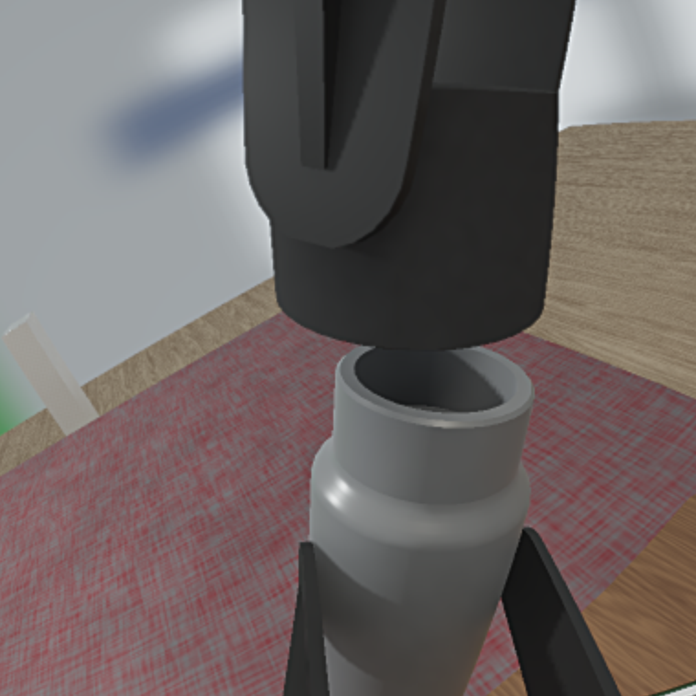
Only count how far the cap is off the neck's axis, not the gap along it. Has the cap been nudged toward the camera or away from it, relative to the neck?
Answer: Toward it
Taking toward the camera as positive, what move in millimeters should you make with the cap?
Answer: -6.3 mm
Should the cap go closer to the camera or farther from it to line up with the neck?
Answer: Farther
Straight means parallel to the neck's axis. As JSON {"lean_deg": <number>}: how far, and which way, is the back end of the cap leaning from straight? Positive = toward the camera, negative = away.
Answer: {"lean_deg": 4.9}
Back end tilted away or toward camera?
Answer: toward
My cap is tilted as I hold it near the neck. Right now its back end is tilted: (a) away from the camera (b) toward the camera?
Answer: b
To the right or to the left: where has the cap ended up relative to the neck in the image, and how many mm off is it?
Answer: To the left, 5.2 mm
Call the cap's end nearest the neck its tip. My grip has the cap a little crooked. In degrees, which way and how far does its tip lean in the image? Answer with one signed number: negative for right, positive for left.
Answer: -2.5°
